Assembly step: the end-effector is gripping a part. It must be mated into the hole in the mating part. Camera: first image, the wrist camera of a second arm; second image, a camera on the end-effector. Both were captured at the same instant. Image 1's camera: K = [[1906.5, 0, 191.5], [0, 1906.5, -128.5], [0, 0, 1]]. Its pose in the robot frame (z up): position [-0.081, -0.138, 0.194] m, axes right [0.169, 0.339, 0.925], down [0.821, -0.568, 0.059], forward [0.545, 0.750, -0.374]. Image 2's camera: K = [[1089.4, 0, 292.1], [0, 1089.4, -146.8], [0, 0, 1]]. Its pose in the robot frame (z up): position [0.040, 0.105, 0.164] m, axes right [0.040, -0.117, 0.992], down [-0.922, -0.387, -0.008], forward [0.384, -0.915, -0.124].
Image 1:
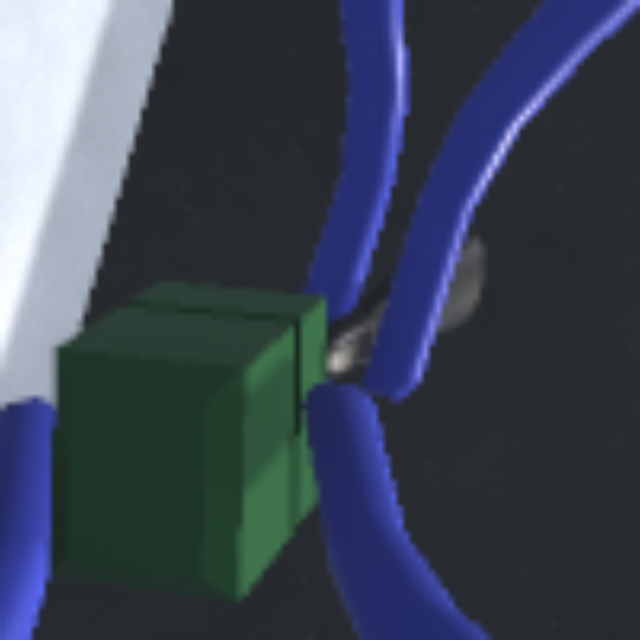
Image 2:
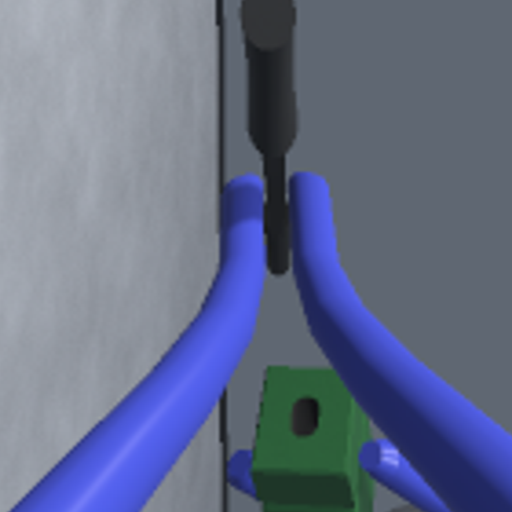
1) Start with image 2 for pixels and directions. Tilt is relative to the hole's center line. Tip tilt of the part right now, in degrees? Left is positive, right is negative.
+7°
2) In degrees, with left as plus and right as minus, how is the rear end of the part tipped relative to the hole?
-7°
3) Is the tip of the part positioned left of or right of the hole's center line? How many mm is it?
right, 1.4 mm
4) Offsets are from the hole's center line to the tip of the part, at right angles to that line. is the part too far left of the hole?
no
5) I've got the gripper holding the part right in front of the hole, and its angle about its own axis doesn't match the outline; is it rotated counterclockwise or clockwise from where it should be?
It's rotated 10° counterclockwise from where it should be.
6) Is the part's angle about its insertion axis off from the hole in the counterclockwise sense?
Yes.
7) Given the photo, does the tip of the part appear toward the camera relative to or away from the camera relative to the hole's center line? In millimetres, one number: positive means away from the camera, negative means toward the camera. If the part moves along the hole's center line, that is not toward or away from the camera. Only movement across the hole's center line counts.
3.5
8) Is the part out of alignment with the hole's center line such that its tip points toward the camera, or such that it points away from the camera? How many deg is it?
away, 2°
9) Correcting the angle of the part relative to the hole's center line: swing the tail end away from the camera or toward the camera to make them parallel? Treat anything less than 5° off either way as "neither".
neither
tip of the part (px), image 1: (319, 357)
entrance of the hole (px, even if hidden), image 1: (240, 385)
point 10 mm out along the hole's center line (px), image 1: (275, 354)
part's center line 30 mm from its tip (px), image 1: (427, 294)
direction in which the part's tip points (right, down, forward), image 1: [-0.42, -0.02, -0.91]
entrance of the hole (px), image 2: (304, 416)
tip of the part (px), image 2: (278, 266)
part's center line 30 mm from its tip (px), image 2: (270, 83)
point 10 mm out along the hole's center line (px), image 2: (292, 370)
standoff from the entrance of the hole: 25.1 mm
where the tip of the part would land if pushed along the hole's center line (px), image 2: (309, 389)
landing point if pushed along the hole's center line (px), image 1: (241, 437)
